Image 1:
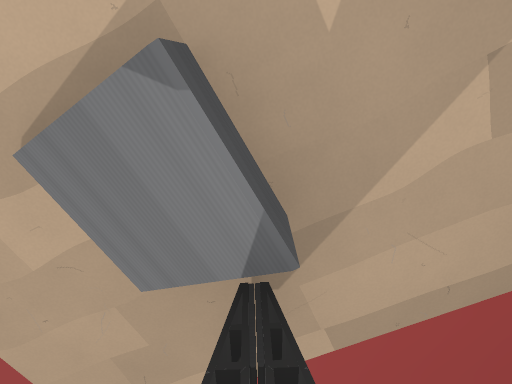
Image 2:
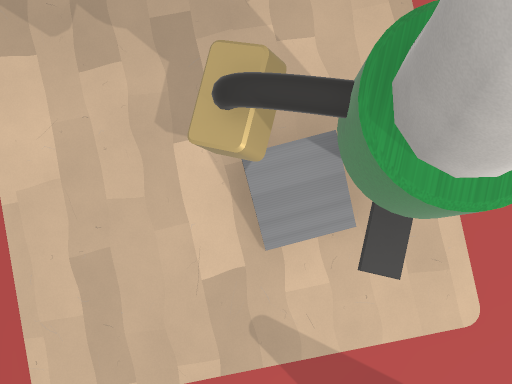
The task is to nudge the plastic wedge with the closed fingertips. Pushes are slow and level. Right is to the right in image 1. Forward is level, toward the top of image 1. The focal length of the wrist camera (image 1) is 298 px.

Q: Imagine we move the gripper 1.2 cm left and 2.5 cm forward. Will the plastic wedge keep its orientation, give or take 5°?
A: Yes.
